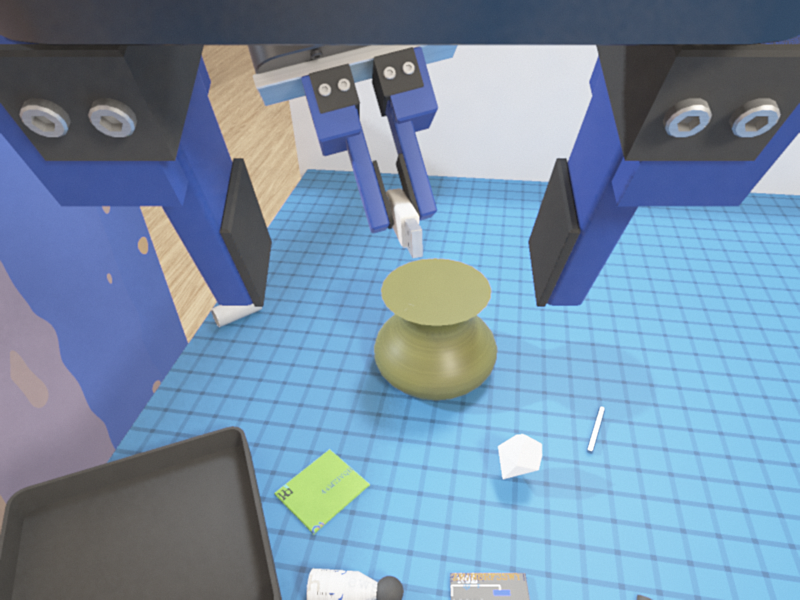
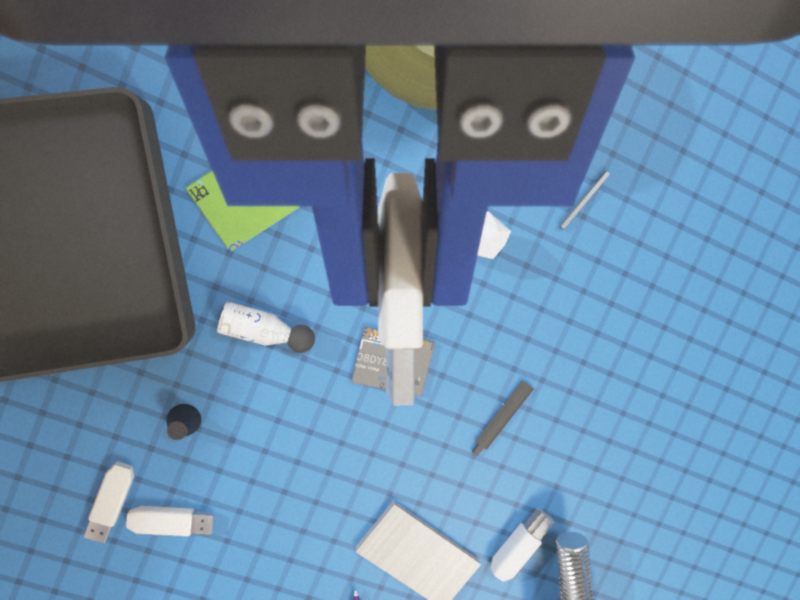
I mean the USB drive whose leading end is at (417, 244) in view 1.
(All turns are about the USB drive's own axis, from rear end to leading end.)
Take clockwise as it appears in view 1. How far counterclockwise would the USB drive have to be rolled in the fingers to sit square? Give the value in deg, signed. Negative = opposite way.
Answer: +8.3
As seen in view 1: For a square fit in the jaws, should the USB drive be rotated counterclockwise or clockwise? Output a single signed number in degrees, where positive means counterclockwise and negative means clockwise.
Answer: +8.3
